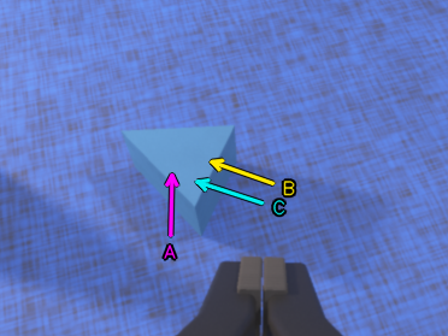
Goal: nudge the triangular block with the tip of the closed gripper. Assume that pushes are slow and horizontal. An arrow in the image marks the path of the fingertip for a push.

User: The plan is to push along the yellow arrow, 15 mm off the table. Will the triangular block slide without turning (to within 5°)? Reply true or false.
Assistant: false
